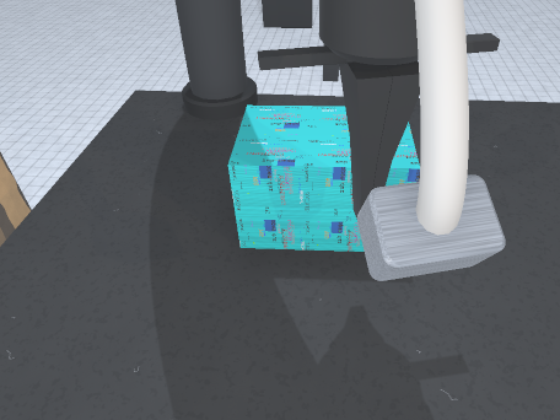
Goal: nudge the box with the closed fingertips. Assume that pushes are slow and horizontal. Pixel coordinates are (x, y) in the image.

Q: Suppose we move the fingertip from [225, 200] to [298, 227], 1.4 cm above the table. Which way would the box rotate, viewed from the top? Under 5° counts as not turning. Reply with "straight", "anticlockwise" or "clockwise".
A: anticlockwise
